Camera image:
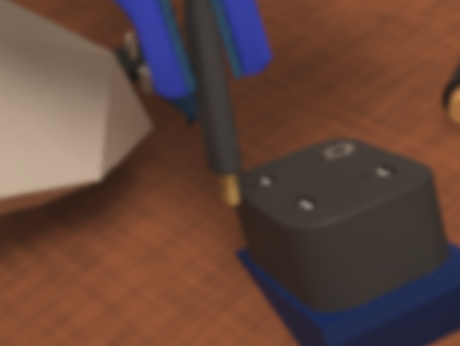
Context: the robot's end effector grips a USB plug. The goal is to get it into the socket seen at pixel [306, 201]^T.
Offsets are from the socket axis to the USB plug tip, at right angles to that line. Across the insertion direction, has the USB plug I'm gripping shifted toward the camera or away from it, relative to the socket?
It has shifted away from the camera.
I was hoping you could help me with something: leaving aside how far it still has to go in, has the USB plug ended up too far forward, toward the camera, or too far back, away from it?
back
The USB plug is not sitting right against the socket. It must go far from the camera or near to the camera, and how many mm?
Near to the camera, by 4.9 mm.
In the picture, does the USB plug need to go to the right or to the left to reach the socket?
It needs to go to the right.
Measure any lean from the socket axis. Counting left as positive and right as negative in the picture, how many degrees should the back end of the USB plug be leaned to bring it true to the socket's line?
5.8°
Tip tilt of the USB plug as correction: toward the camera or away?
As correction, the tip should be tilted 9.3° away from the camera.
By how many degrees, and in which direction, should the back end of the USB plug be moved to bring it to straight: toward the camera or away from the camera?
9.3°, toward the camera
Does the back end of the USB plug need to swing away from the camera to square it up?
No
